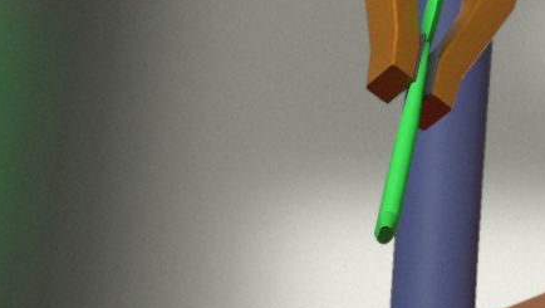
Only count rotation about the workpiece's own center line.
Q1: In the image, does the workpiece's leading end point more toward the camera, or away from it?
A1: toward

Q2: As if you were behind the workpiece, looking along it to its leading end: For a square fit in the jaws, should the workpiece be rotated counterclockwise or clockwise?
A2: counterclockwise

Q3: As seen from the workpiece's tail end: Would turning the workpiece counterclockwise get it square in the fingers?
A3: yes
